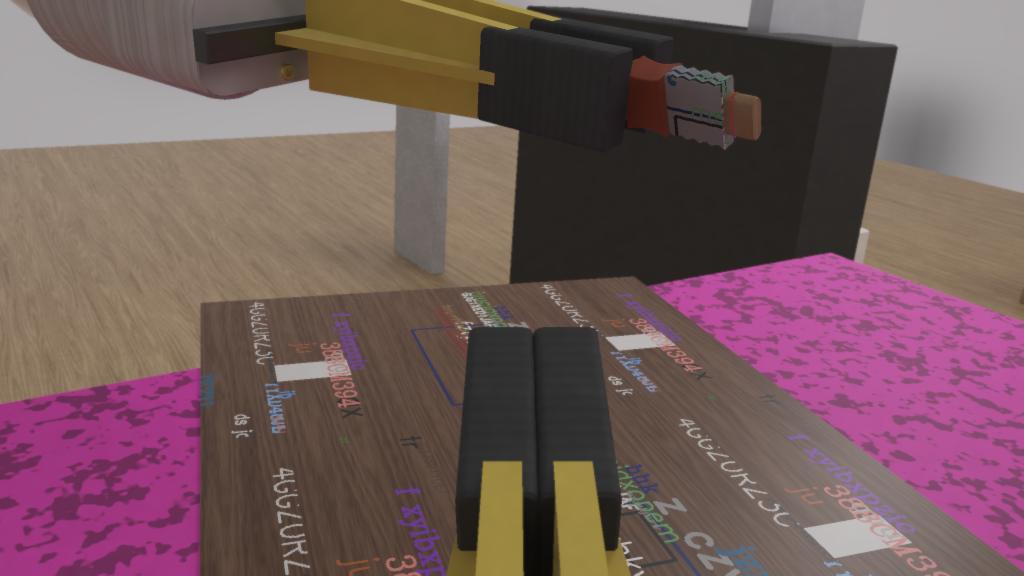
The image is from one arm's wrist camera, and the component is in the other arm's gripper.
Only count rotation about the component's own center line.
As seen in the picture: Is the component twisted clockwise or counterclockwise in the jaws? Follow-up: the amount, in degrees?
counterclockwise, 20 degrees

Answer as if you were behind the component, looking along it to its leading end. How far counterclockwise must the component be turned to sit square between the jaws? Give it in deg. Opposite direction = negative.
+20

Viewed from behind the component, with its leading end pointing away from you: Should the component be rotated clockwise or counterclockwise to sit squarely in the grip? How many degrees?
counterclockwise, 20 degrees

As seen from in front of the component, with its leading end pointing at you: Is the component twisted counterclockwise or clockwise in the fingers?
counterclockwise
